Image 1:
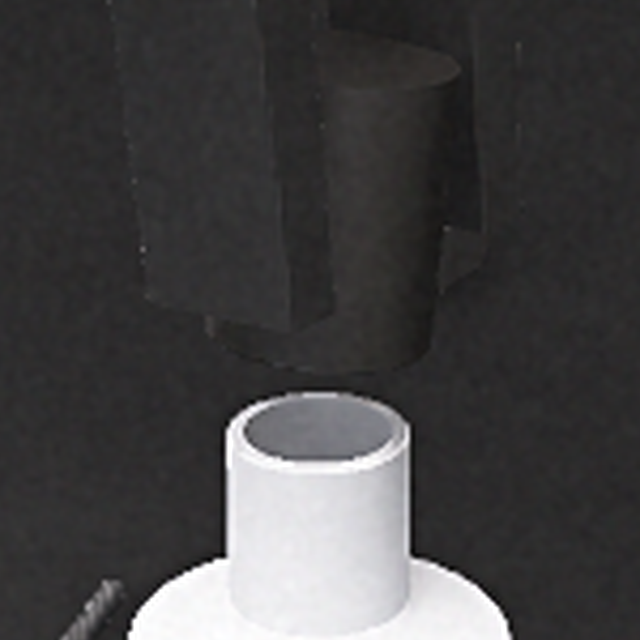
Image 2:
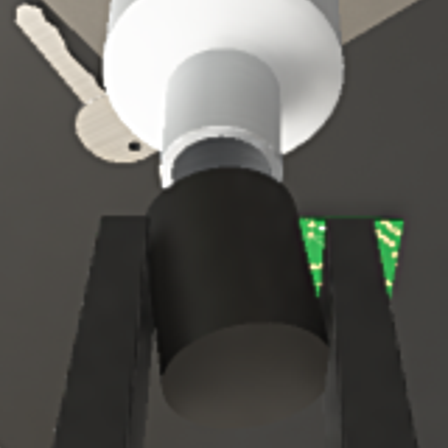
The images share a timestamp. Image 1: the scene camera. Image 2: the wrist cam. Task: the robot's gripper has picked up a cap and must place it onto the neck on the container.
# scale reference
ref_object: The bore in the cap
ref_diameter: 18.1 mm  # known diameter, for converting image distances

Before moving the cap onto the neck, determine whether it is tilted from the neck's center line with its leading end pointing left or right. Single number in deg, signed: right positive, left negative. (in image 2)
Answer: -8
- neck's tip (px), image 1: [318, 430]
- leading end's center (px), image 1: [317, 337]
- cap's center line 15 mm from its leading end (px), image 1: [332, 182]
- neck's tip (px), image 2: [221, 174]
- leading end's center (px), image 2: [220, 223]
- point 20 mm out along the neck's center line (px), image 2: [218, 279]
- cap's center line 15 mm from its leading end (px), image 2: [235, 306]
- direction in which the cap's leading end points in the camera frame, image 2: [-0.13, -0.76, 0.63]
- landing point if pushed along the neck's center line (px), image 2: [221, 174]
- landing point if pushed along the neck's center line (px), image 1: [318, 430]
